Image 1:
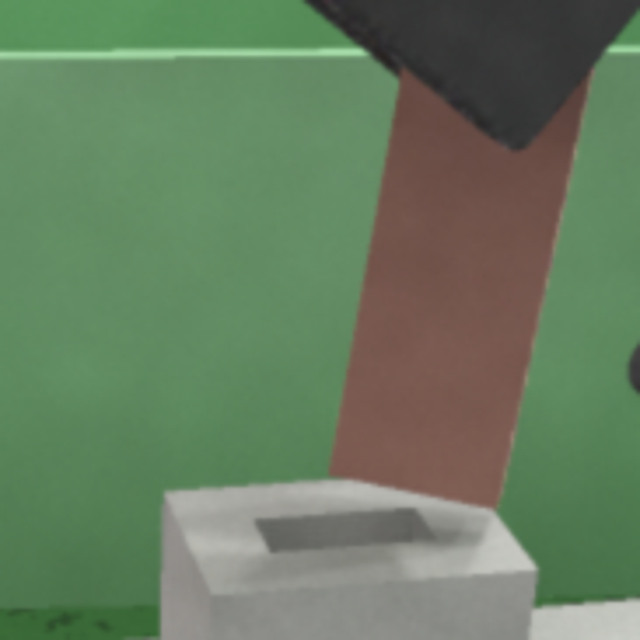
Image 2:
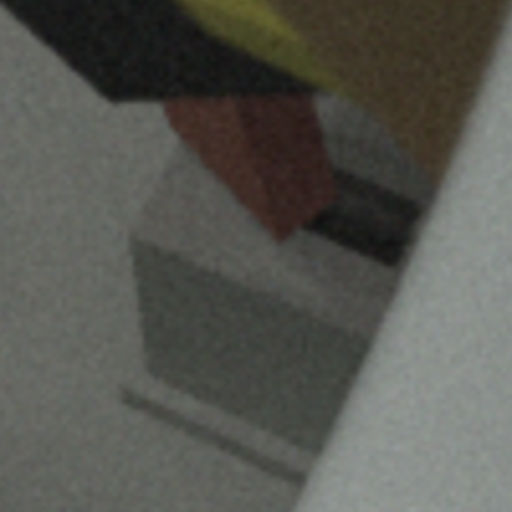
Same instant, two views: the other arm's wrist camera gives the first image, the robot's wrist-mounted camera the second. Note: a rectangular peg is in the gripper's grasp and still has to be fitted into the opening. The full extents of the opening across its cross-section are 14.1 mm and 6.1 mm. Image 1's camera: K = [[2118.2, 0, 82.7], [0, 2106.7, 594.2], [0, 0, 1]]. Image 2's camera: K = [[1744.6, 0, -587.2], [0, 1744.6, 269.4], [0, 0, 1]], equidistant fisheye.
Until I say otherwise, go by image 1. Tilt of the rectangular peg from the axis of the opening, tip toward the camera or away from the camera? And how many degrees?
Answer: 6 degrees toward
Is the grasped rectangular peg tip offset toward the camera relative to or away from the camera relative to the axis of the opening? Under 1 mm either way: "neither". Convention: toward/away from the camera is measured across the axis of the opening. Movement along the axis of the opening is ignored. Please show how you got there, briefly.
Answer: Image 1: tip at [416, 482], opening at [344, 529]
Image 2: tip at [252, 161], opening at [329, 202]
Let g be the gap along the axis, d the offset away from image 1's camera, and s the offset to the right in image 1
s ≈ 5.5 mm
In image 1 it looks 4.3 mm out along the axis: 0.89 g + 0.45 d - 0.01 s = 4.3
In image 2 it looks 2.7 mm out along the axis: 0.49 g - 0.67 d + 0.56 s = 2.7
Solving: g = 3.4 mm, d = 3.0 mm
Answer: Away
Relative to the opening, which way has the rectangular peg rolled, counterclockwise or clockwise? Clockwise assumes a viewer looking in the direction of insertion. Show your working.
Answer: Across its tip, its midline runs from [333, 464] to [499, 499]
Matched to the opening, that would run from [336, 477] to [494, 486]
So it's rolled about 26° clockwise
Answer: Clockwise
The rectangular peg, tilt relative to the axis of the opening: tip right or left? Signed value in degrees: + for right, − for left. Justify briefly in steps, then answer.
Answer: Tip at [416, 482]
20 mm back along its center line: [462, 247]
If it were straight, that would be at [436, 252]
The difference has a component of 26.2 px right
At about 12.89 px/mm, that's 26.2 / 12.89 = 2.0 mm
Its upper end leans asin(2.0 / 20) = 6° that way, so its tip points left
Answer: -6
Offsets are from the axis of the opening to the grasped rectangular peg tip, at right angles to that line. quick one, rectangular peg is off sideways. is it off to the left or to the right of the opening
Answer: to the right
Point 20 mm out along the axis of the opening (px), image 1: [360, 302]
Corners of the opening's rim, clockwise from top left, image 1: [252, 519], [415, 507], [438, 539], [270, 552]
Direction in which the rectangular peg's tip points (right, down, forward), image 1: [-0.12, 0.91, 0.40]
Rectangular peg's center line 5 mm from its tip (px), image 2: [242, 127]
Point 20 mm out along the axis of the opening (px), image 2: [335, 56]
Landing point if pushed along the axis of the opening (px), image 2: [253, 183]
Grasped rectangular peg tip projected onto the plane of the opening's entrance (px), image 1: [412, 518]
